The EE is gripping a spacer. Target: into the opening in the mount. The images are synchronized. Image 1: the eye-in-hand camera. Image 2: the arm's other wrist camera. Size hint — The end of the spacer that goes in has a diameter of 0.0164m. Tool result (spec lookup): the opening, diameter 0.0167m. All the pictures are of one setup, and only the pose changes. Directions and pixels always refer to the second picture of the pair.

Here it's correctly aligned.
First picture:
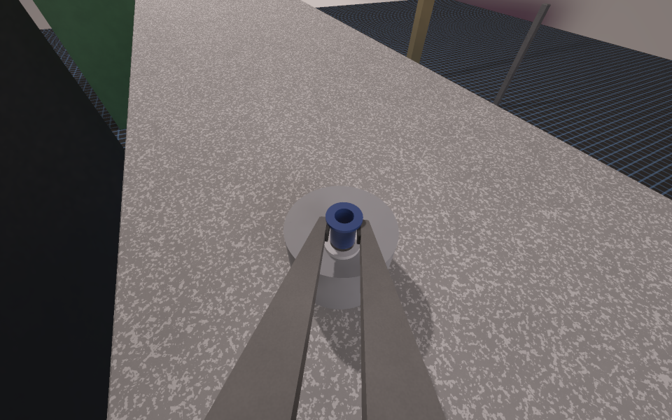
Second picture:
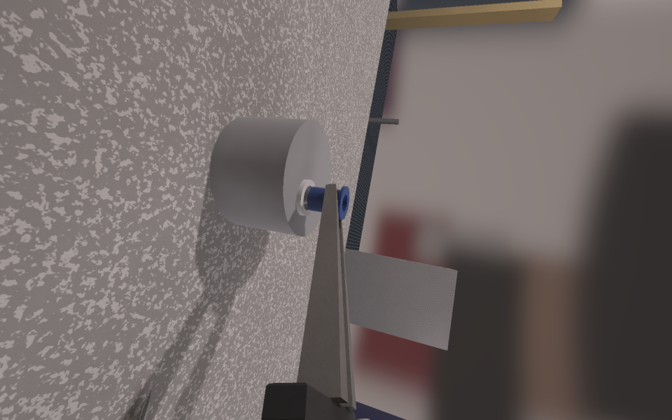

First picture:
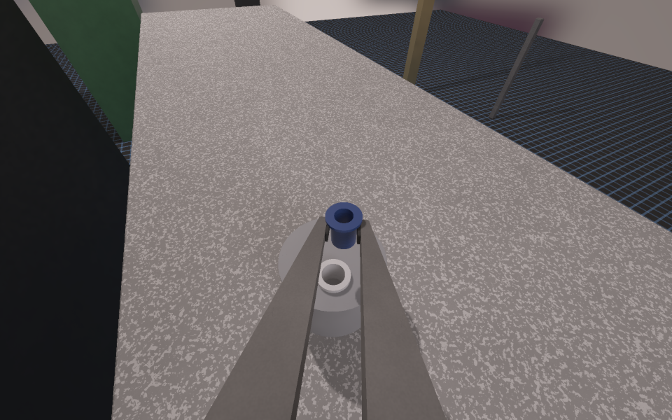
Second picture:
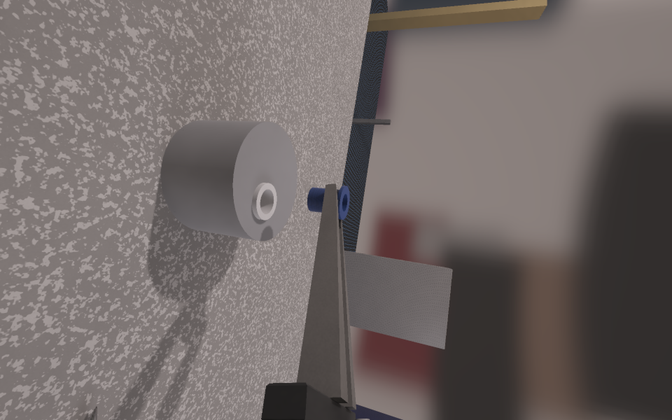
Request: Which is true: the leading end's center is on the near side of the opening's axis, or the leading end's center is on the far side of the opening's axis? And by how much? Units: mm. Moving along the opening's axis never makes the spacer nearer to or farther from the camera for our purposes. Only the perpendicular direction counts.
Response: Far side, 11 mm
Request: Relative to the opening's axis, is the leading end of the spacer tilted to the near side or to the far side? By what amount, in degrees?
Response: Far side, 2 degrees
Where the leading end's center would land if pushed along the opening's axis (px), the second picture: (276, 195)
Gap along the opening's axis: 27 mm
